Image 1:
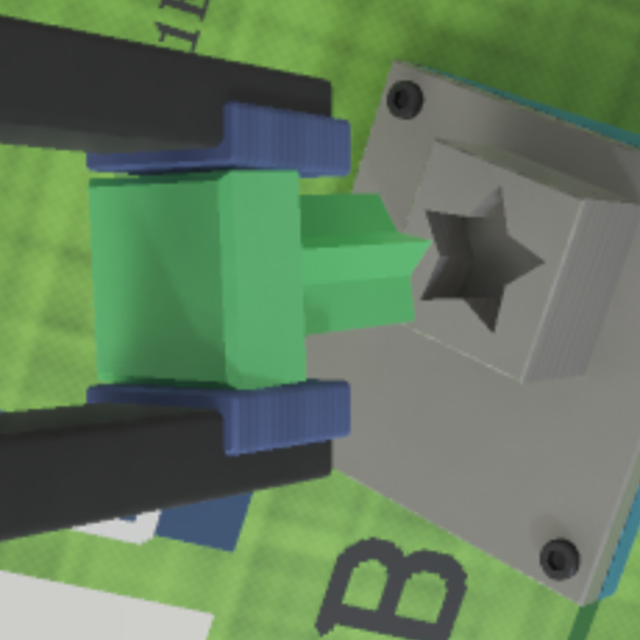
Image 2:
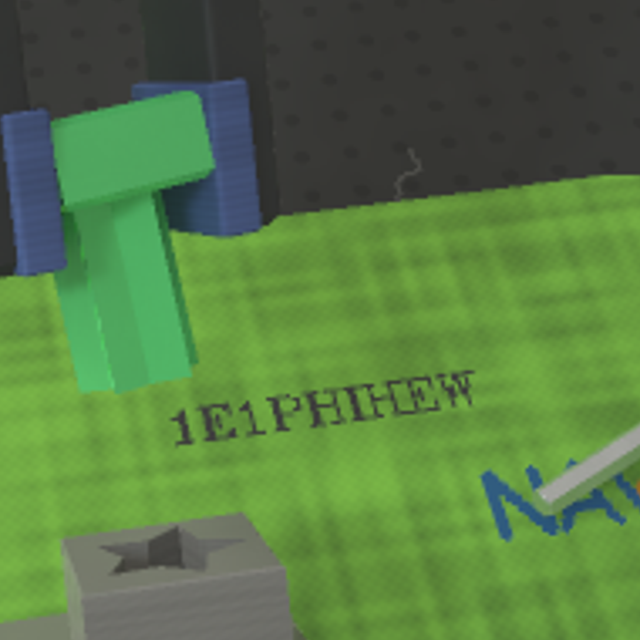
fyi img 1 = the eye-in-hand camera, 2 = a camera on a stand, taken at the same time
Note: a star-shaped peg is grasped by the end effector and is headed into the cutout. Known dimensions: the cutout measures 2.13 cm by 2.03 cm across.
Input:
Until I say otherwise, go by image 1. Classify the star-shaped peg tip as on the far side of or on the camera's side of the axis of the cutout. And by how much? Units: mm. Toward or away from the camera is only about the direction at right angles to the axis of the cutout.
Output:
0 mm

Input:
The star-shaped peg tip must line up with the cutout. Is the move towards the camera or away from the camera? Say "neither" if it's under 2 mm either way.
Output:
neither

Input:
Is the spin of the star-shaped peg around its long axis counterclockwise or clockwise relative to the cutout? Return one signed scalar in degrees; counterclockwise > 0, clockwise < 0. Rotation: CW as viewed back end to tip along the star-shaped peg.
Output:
21

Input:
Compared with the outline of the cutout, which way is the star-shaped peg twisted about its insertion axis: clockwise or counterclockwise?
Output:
It's twisted counterclockwise.

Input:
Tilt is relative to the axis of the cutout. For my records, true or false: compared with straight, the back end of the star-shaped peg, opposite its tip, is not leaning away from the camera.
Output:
False

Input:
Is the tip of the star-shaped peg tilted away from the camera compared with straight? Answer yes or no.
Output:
no

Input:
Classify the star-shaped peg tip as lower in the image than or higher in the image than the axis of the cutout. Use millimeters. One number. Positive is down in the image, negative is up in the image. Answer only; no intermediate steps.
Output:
1

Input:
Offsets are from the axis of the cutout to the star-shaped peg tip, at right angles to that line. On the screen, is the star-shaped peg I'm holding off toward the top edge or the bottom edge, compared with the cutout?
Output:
bottom

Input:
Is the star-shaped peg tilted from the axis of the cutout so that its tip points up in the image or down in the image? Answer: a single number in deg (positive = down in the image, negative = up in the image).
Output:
-4

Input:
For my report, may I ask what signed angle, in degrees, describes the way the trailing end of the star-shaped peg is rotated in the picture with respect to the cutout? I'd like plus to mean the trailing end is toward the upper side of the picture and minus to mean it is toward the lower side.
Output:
-4°

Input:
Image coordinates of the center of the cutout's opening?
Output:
(476, 258)

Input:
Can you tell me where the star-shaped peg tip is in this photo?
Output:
(381, 263)

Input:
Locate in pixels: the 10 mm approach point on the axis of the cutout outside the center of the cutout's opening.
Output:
(438, 257)

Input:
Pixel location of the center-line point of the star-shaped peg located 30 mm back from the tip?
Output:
(203, 277)

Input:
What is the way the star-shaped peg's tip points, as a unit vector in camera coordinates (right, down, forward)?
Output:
[0.59, -0.06, 0.80]

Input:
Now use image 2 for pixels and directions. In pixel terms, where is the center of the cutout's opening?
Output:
(167, 551)

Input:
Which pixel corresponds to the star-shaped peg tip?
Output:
(143, 379)

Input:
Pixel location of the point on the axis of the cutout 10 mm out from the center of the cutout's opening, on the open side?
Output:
(159, 481)

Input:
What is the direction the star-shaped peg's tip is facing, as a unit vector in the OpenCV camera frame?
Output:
[0.22, 0.97, 0.07]

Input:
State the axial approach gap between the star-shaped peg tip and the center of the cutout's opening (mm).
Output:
25 mm

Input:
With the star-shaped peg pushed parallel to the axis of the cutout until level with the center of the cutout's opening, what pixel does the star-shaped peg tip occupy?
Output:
(162, 553)

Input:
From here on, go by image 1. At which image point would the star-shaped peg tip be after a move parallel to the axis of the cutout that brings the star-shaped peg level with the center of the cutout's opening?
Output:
(478, 264)
